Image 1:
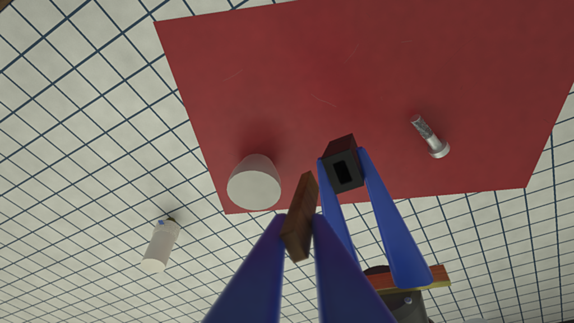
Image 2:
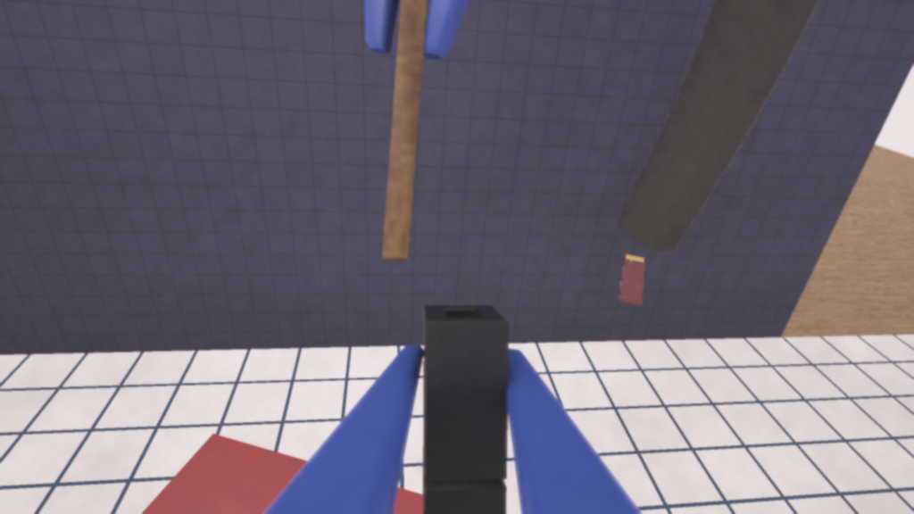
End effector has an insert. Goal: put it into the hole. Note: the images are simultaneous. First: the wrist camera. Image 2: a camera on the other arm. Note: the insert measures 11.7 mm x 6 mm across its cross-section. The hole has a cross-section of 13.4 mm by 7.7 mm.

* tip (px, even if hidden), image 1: (310, 180)
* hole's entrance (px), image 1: (342, 172)
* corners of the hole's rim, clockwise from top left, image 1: (332, 164), (344, 160), (352, 180), (340, 184)
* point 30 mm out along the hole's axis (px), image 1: (338, 189)
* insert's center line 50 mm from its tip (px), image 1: (301, 217)
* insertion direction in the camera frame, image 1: [0.23, -0.25, 0.94]
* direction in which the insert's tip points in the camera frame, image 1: [0.15, -0.24, 0.96]
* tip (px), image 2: (394, 258)
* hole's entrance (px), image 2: (462, 312)
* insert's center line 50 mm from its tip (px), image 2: (410, 52)
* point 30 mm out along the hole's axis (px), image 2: (463, 188)
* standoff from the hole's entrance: 0.0129 m
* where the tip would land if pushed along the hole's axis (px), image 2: (394, 309)
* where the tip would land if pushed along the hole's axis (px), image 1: (313, 174)
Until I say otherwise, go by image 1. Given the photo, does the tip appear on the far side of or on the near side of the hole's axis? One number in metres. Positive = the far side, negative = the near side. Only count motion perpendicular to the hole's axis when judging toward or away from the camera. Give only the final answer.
0.0073
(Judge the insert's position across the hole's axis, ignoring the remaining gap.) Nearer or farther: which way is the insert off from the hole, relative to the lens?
Farther
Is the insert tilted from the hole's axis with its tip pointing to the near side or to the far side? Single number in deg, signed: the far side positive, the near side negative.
2
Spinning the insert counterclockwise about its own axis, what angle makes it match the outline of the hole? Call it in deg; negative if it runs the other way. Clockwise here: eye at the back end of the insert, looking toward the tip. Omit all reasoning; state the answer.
-3
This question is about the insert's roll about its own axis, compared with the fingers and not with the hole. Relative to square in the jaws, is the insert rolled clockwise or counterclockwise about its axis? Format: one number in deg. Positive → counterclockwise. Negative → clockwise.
26
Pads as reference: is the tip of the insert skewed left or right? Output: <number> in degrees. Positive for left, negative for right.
-6
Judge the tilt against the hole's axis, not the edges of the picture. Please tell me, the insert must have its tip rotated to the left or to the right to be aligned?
To the right.
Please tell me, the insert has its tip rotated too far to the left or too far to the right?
Too far to the left.
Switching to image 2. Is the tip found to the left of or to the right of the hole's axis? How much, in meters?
left, 0.0168 m
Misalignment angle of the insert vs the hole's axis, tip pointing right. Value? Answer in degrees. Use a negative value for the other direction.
-4
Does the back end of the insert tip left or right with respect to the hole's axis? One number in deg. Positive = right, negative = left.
4
